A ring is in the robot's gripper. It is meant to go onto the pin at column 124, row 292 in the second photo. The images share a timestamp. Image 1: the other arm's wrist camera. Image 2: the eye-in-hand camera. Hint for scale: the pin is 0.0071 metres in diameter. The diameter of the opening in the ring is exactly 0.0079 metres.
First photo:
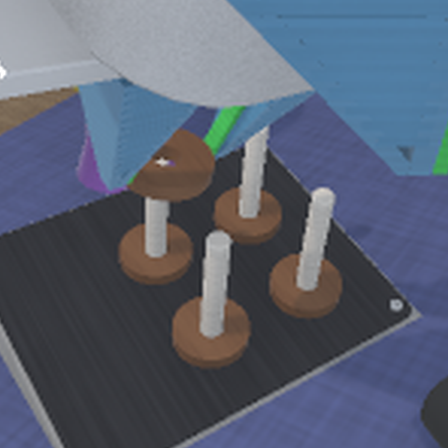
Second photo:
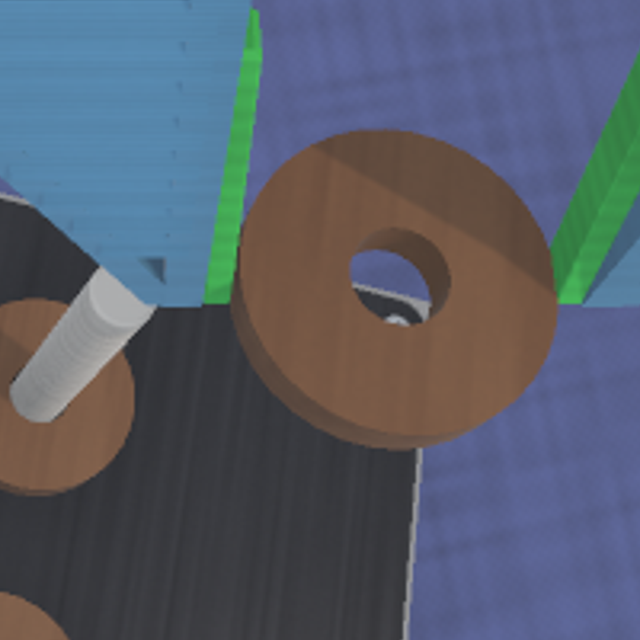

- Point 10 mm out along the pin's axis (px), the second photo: (152, 259)
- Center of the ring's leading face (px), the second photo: (381, 296)
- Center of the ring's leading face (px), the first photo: (164, 169)
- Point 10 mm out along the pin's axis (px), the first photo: (220, 215)
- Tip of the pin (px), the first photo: (218, 239)
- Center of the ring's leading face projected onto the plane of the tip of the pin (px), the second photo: (256, 384)
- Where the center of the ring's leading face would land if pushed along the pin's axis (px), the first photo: (162, 243)
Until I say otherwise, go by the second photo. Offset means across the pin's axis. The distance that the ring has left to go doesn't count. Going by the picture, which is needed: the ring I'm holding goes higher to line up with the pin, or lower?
higher
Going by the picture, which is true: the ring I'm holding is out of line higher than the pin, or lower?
lower
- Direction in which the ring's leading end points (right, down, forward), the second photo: [-0.11, 0.36, 0.93]
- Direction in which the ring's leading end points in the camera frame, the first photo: [-0.24, 0.77, 0.59]
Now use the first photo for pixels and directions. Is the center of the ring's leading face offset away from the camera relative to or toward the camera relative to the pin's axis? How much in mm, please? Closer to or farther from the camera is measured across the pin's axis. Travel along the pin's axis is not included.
2.4 mm toward
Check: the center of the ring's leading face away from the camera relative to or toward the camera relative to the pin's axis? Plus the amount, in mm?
2.4 mm toward
